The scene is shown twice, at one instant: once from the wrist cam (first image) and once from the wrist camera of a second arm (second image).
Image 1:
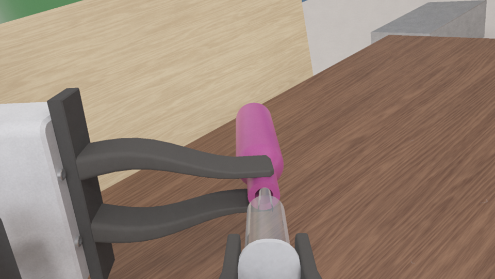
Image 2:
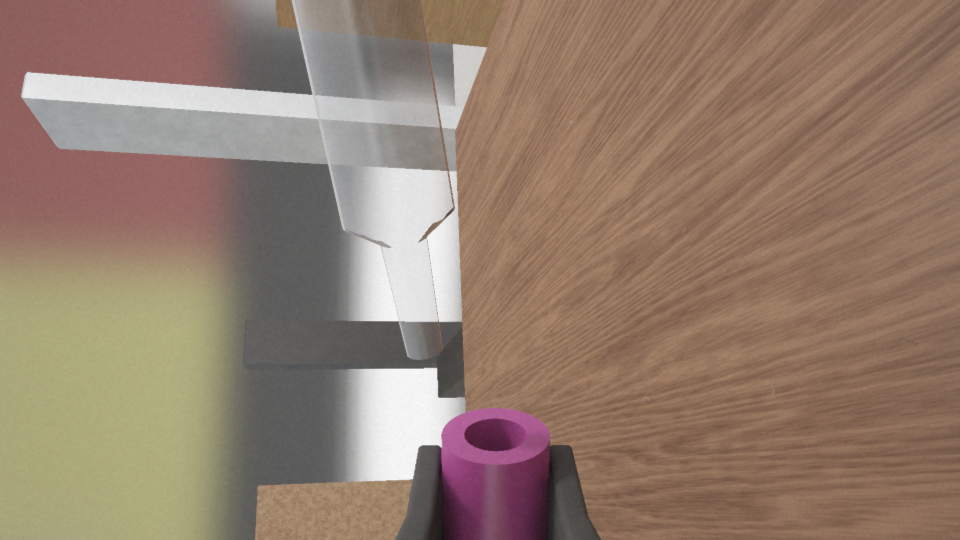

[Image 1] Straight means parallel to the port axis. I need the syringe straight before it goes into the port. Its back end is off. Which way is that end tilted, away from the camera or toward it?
Toward the camera.
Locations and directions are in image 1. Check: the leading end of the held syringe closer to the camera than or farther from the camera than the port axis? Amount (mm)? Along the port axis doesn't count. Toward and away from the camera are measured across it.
9.1 mm closer
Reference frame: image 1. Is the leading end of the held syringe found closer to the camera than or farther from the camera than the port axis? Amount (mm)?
9.1 mm closer
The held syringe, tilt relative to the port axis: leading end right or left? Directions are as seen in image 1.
Right
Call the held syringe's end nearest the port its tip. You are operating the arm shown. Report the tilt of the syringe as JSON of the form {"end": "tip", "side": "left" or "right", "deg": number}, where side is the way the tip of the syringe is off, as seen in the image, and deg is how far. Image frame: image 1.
{"end": "tip", "side": "right", "deg": 2}
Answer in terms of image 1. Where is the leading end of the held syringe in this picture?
[264, 192]
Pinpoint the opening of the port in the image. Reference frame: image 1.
[264, 196]
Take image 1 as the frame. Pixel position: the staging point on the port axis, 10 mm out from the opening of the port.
[265, 208]
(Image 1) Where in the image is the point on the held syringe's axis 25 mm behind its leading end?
[266, 221]
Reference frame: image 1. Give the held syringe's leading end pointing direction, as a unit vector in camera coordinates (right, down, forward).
[0.02, -0.25, 0.97]
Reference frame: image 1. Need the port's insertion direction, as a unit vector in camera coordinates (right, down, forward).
[-0.03, -0.38, 0.92]
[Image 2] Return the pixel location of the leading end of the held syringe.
[424, 351]
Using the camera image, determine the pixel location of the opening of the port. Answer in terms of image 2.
[495, 434]
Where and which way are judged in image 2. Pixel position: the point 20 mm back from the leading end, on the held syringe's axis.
[396, 201]
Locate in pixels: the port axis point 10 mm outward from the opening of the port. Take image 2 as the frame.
[495, 366]
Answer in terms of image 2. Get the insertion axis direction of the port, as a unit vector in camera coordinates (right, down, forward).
[0.00, 0.96, 0.30]
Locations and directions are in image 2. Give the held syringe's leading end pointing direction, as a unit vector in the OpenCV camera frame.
[0.14, 0.93, 0.34]
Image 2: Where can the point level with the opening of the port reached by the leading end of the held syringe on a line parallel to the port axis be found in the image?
[427, 436]
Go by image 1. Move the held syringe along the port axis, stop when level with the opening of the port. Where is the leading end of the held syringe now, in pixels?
[262, 178]
